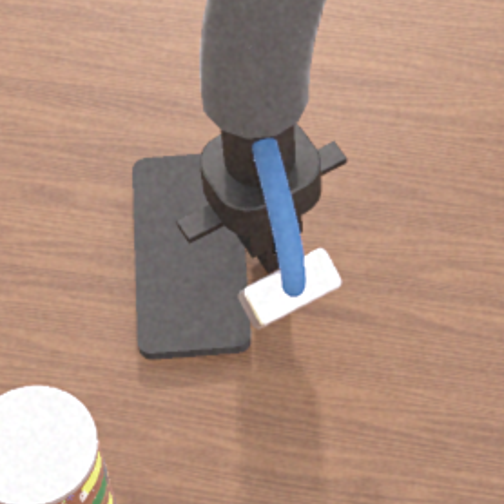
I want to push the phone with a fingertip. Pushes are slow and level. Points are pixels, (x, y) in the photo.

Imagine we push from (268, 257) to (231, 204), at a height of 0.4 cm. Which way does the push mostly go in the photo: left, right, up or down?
up

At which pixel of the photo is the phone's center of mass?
(190, 252)

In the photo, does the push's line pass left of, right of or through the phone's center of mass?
Right of it

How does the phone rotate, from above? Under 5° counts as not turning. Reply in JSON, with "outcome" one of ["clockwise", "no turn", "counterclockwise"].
{"outcome": "counterclockwise"}
